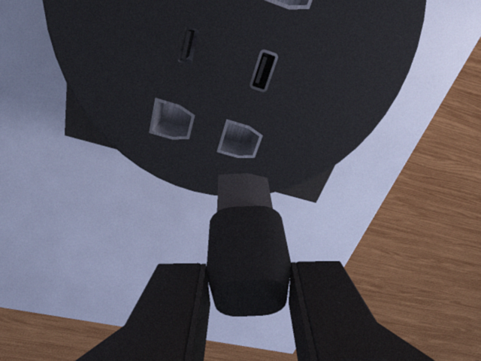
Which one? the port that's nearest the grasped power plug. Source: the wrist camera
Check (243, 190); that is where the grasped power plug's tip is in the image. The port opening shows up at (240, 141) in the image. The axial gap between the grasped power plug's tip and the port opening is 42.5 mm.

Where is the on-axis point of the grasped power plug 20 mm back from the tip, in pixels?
(246, 243)
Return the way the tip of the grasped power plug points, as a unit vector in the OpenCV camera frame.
[-0.03, -0.60, 0.80]
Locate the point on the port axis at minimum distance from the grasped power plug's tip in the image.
(242, 193)
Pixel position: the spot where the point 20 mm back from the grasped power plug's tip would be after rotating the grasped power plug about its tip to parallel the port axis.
(245, 233)
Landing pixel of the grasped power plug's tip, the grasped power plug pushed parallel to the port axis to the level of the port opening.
(241, 138)
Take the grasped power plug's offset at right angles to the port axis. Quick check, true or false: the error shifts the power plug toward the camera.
True
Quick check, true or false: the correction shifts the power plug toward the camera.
False
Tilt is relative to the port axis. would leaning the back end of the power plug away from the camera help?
no
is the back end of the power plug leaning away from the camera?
yes
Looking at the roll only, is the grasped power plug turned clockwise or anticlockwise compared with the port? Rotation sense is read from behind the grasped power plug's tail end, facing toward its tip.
anticlockwise
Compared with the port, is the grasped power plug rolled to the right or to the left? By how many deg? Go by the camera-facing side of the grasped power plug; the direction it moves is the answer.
19 deg left
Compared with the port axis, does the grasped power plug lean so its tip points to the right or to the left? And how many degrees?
1 deg left
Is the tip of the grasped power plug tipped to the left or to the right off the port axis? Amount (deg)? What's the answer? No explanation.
1 deg left
